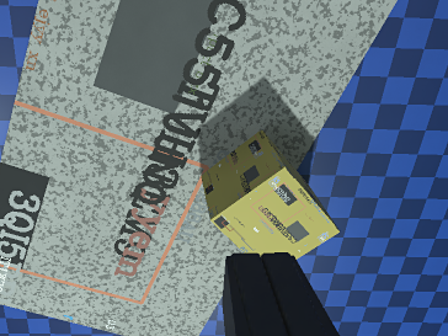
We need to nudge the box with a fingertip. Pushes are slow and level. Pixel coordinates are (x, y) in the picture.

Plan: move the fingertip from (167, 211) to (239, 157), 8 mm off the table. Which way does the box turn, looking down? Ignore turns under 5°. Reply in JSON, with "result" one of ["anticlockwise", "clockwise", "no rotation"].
{"result": "clockwise"}
